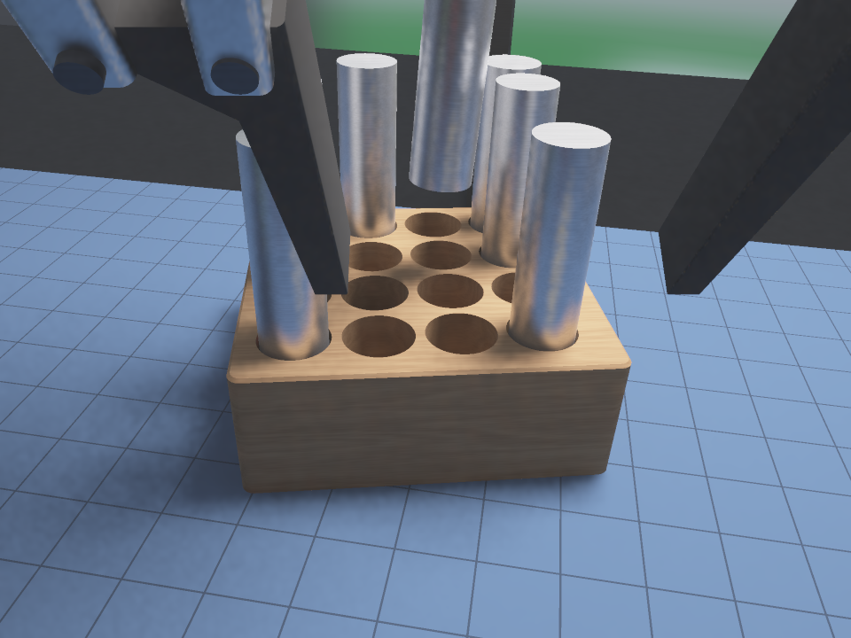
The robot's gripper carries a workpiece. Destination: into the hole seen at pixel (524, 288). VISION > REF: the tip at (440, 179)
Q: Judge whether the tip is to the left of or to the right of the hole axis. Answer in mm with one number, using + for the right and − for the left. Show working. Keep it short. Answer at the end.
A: Tip at (440, 179), hole at (524, 288)
Gap along the axis ≈ 43.6 mm
Pushed straight in, it lands at (436, 267)
Its miss has a component of 89.7 px to the left
Scale that way ≈ 2.18 px/mm
Offset = 89.7 / 2.18 = 41.1 mm
Answer: -41.1
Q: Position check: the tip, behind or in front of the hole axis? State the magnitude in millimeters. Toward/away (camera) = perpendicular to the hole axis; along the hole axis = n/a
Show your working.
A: Tip at (440, 179), hole at (524, 288)
Gap along the axis ≈ 43.6 mm
Pushed straight in, it lands at (436, 267)
Its miss has a component of 13.8 px away from the viewer
Scale that way ≈ 1.08 px/mm
Offset = 13.8 / 1.08 = 12.8 mm
Answer: Behind, 12.8 mm
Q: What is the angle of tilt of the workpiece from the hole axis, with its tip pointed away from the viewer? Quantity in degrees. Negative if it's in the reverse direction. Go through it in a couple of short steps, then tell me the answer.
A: If it were straight, the workpiece would be seen about 68° from end-on
It's seen about 69° from end-on
Its rear end leans 69 - 68 = 1° away from the viewer, so its tip points toward the viewer
Answer: -1
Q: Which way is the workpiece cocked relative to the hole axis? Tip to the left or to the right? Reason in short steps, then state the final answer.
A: Tip at (440, 179)
50 mm back along its center line: (453, 61)
If it were straight, that would be at (445, 61)
The difference has a component of 7.4 px to the right
At about 2.51 px/mm, that's 7.4 / 2.51 = 2.9 mm
Its rear end leans asin(2.9 / 50) = 3° that way, so its tip points to the left
Answer: Left
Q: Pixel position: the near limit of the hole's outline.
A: (524, 305)
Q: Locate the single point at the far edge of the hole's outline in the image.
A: (524, 272)
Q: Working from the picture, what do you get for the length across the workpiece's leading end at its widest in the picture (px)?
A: 63 px
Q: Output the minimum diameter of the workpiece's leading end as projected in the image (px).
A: 23 px
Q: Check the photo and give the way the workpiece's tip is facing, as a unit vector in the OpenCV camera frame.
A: [-0.09, 0.84, 0.53]
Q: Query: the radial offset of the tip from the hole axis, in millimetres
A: 43.0 mm
